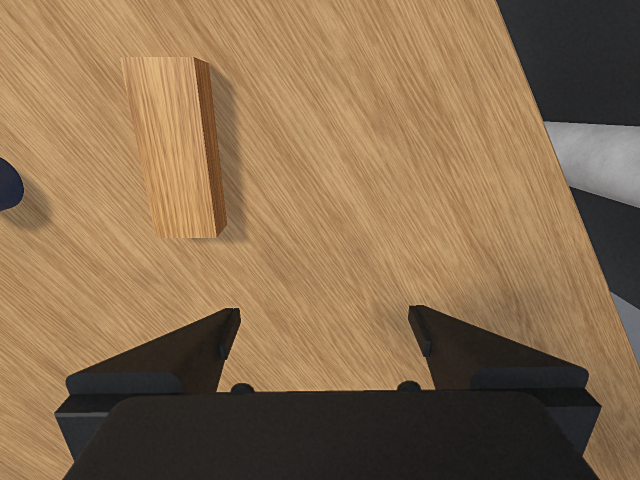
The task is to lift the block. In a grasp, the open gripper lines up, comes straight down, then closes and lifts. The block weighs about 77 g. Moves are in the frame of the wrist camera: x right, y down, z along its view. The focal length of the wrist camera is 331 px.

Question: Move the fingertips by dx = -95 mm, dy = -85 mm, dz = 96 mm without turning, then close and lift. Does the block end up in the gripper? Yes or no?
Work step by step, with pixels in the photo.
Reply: Open fingertips: (130, 151) and (222, 149)
Their height above the table: 20 mm
Way in: clear.
The fingers overlap it by 8 mm from their tips.
Width at the pads: 41 mm
Once gripped, the pads press on it head-on.
Weight: about 77 g
Center of mass: (181, 153), 3 mm horizontally from the middle of where it's gripped
The pads can hold that.
Answer: Yes

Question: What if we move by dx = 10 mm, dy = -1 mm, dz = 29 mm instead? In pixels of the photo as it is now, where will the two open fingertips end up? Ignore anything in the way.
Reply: (279, 298) and (413, 296)

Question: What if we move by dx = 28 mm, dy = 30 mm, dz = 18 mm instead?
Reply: (318, 376) and (464, 374)
